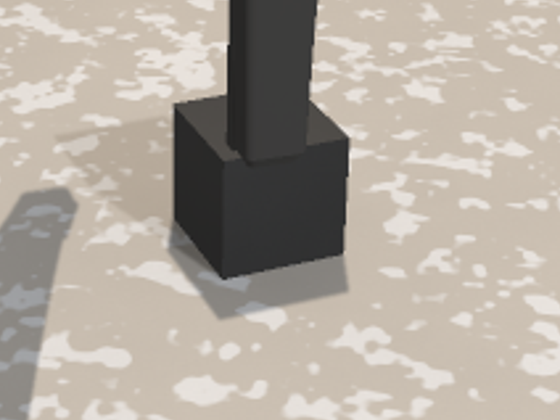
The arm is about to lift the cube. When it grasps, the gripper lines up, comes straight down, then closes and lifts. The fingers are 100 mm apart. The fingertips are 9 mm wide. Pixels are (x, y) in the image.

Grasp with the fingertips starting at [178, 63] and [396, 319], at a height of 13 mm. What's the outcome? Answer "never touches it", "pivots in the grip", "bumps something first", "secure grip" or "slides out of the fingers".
secure grip
